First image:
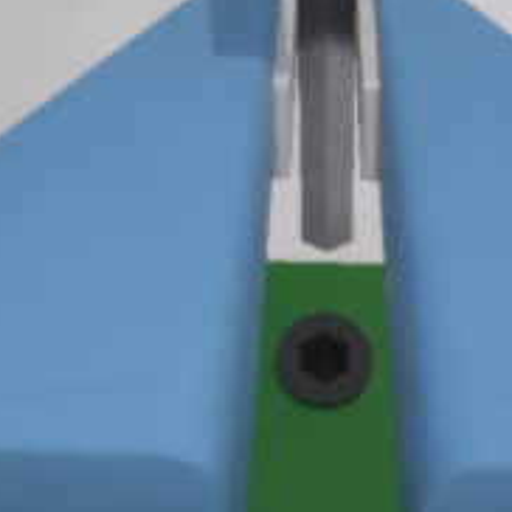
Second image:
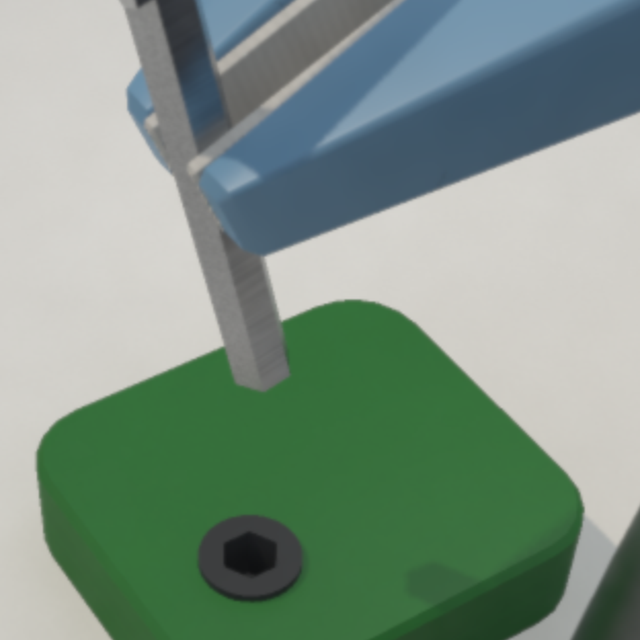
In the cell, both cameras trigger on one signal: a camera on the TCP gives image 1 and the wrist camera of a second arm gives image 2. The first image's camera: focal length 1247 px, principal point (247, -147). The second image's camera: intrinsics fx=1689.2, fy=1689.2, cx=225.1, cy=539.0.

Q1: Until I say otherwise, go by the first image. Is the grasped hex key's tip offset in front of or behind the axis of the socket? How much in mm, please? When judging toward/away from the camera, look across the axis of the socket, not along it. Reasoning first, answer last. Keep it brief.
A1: The first image: lower end at (327, 233), socket at (324, 356)
The second image: lower end at (262, 369), socket at (250, 554)
Let g be the gap along the axis, d the offset away from the first image's camera, and s the offset to the right in the first image
s ≈ 0.2 mm
In the first image it looks 12.9 mm out along the axis: 0.46 g + 0.89 d = 12.9
In the second image it looks 19.4 mm out along the axis: 0.63 g - 0.43 d + 0.64 s = 19.4
Solving: g = 29.9 mm, d = -1.0 mm
So: 1.0 mm in front
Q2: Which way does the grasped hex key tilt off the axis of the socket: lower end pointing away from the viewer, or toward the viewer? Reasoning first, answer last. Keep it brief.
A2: Lower end at (327, 233)
30 mm back along its center line: (326, 10)
If it were straight, that would be at (328, 58)
The difference has a component of 52.8 px away from the viewer
At about 7.65 px/mm, that's 52.8 / 7.65 = 6.9 mm
Its tail end leans asin(6.9 / 30) = 13° that way, so its lower end points toward the viewer
So: Toward
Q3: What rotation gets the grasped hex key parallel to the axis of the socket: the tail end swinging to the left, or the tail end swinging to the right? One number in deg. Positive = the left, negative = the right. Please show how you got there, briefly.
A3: Lower end at (327, 233)
30 mm back along its center line: (326, 10)
If it were straight, that would be at (328, 58)
The difference has a component of 2.3 px to the left
At about 10.12 px/mm, that's 2.3 / 10.12 = 0.2 mm
Its tail end leans asin(0.2 / 30) = 0° that way
So: 0
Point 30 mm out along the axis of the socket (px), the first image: (325, 223)
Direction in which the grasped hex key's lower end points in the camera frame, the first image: [0.03, 0.89, 0.45]
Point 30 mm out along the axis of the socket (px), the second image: (255, 371)
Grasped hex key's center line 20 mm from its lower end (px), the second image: (227, 240)
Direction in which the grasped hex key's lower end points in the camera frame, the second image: [0.18, 0.53, 0.83]
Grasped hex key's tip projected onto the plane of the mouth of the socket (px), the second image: (256, 549)
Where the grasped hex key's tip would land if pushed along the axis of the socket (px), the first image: (326, 364)
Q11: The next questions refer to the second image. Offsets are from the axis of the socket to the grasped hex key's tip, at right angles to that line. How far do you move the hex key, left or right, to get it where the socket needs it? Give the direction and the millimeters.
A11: 0.7 mm left
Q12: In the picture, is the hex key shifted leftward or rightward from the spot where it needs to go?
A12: It's shifted rightward.
